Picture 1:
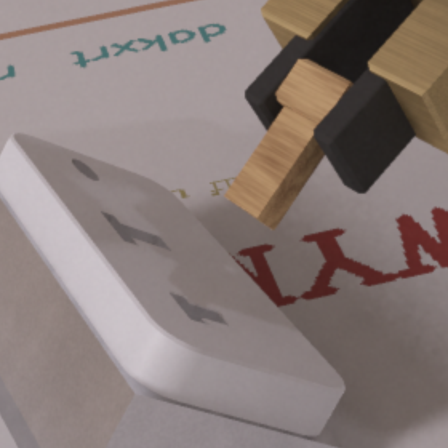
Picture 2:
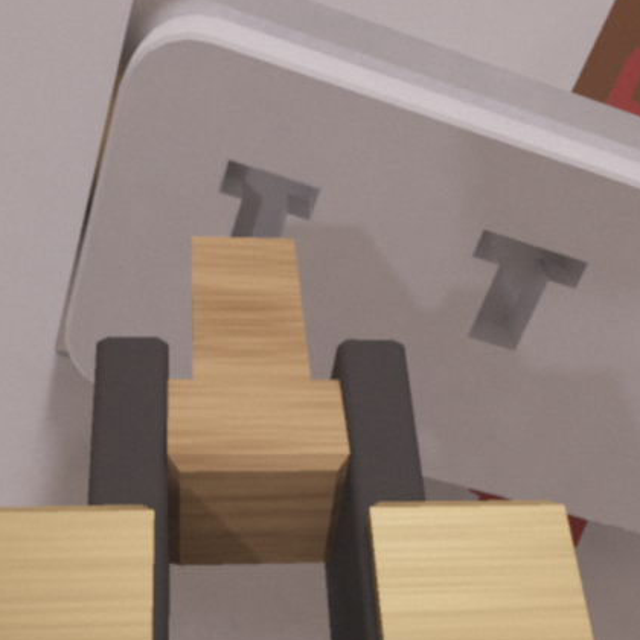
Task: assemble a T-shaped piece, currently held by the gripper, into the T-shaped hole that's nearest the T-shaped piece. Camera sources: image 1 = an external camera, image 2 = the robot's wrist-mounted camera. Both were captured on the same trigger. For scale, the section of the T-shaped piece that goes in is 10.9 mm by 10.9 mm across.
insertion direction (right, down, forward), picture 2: [-0.04, -0.52, 0.85]
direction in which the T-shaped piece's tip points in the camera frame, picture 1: [-0.56, 0.82, -0.07]

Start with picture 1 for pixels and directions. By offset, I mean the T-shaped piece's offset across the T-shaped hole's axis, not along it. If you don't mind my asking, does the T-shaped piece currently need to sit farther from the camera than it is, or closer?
farther

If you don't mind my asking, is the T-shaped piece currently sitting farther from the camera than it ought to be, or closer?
closer
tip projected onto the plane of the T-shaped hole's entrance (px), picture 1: (199, 314)
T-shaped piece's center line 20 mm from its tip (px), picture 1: (306, 138)
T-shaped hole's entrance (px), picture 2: (261, 218)
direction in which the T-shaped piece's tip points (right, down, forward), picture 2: [-0.10, -0.72, 0.69]

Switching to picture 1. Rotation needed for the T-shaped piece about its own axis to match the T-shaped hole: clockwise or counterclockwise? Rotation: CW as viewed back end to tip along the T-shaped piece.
clockwise

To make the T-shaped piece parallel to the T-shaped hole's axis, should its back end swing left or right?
left
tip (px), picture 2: (241, 277)
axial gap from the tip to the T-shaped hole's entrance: 24.5 mm
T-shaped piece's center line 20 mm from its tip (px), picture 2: (248, 406)
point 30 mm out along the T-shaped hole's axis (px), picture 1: (267, 192)
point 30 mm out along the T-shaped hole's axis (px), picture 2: (254, 319)
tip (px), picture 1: (253, 216)
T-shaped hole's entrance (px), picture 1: (202, 311)
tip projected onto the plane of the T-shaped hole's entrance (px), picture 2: (249, 201)

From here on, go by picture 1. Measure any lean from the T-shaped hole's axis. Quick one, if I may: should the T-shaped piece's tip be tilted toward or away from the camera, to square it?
Away

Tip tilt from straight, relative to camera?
14° toward the camera.
